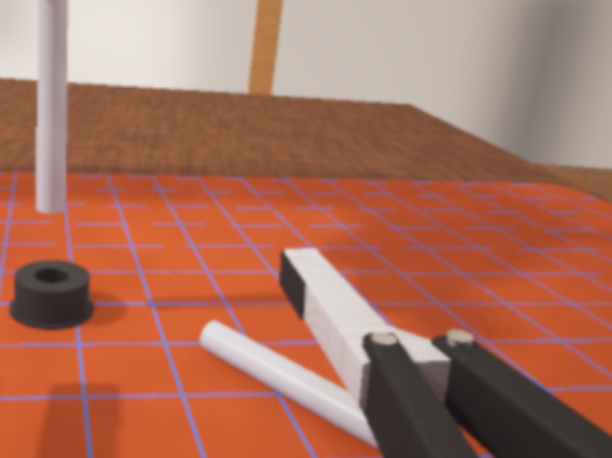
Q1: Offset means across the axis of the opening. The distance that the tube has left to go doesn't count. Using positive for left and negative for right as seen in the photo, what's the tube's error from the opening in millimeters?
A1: +1.1 mm
